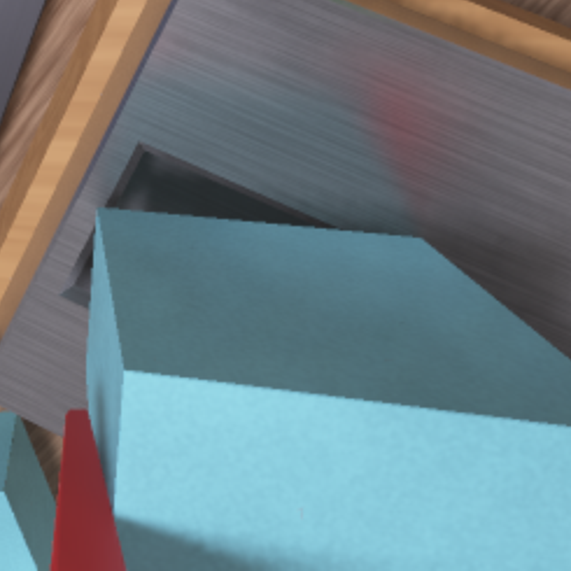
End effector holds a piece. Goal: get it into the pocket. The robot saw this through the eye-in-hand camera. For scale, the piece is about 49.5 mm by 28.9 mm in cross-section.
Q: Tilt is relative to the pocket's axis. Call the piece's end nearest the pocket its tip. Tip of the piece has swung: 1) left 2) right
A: 1

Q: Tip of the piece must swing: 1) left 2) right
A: 2

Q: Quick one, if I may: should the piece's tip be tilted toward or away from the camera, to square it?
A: Toward

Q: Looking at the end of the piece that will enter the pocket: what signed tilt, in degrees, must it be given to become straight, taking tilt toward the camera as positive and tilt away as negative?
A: 8°

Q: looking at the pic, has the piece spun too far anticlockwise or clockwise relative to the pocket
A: anticlockwise

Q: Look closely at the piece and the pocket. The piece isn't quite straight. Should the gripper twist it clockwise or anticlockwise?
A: clockwise

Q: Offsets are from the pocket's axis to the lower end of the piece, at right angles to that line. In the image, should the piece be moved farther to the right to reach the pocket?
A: Yes
